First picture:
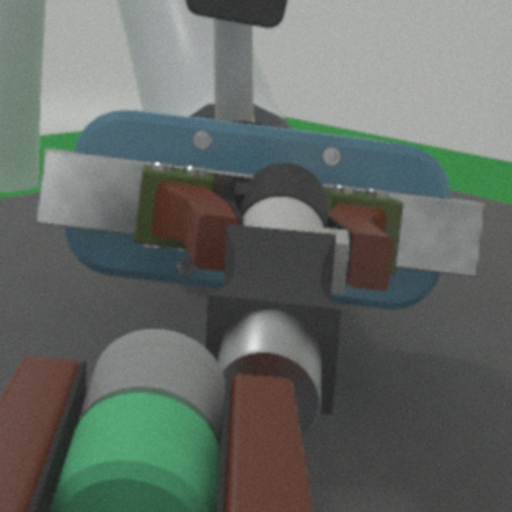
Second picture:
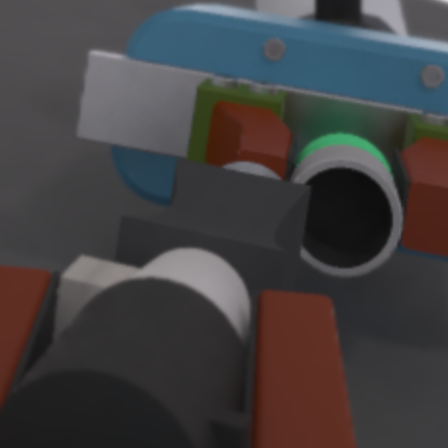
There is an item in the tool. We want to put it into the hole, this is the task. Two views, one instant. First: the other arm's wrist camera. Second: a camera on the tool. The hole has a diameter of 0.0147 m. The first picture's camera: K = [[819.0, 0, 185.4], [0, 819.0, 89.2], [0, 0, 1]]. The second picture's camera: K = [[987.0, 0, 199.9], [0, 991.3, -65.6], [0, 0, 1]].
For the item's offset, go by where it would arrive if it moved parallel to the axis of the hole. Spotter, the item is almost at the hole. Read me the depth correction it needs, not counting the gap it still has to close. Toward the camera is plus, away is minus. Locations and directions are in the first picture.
+0.8 mm
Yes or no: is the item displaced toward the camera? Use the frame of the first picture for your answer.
No
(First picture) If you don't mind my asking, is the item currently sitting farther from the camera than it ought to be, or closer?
farther
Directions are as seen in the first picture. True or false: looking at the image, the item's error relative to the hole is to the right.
True
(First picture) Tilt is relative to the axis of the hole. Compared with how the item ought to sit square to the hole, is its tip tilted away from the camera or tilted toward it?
Toward it
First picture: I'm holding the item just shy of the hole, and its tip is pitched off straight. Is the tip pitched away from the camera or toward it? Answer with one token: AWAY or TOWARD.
TOWARD
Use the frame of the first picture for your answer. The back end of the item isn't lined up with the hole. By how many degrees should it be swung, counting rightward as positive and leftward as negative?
-4°
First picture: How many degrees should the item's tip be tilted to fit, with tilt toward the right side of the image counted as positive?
4°
